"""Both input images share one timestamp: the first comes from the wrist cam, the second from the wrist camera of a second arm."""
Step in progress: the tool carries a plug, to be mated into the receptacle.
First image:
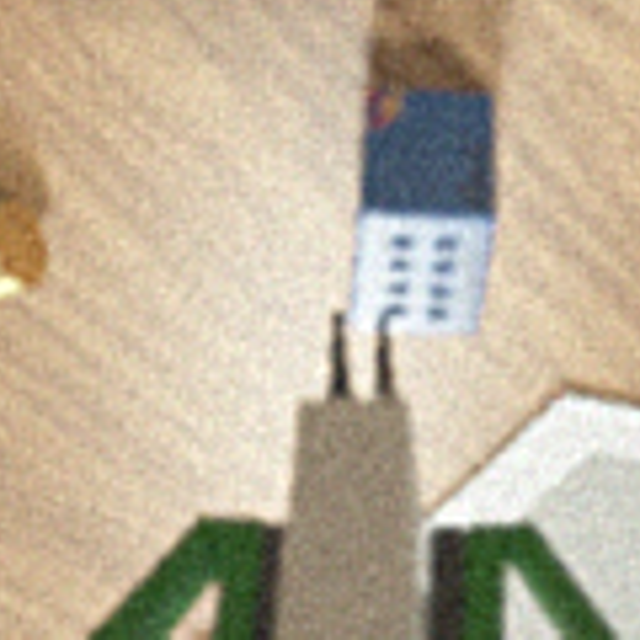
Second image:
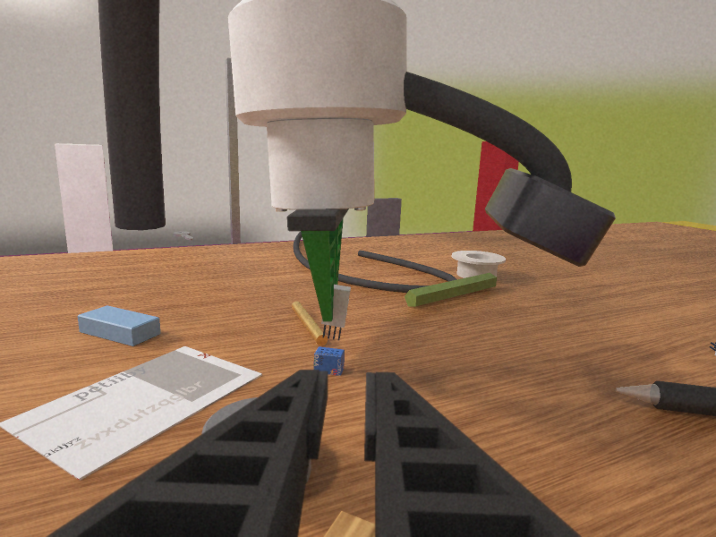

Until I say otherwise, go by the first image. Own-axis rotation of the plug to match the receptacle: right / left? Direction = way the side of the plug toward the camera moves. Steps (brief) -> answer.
Across its tip, its midline runs from (337, 353) to (394, 352)
Matched to the receptacle, that would run from (337, 351) to (394, 354)
So it's rolled about 7° left
Answer: Right
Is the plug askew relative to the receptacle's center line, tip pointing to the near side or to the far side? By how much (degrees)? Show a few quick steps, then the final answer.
If it were straight, the plug would be seen about 58° from end-on
It's seen about 51° from end-on
Its tail end leans 58 - 51 = 7° to the near side, so its tip points to the far side
Answer: 7° to the far side
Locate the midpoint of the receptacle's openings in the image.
(419, 278)
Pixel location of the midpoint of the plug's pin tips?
(366, 352)
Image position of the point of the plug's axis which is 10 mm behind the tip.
(360, 485)
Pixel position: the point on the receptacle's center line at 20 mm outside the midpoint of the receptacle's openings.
(410, 563)
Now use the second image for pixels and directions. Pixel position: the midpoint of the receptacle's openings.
(329, 351)
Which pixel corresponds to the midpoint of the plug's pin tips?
(331, 337)
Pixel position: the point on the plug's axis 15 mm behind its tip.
(335, 309)
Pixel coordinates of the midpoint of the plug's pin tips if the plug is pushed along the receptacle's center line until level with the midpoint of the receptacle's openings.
(331, 348)
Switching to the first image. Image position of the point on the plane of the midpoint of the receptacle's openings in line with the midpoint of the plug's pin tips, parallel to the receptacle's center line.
(370, 276)
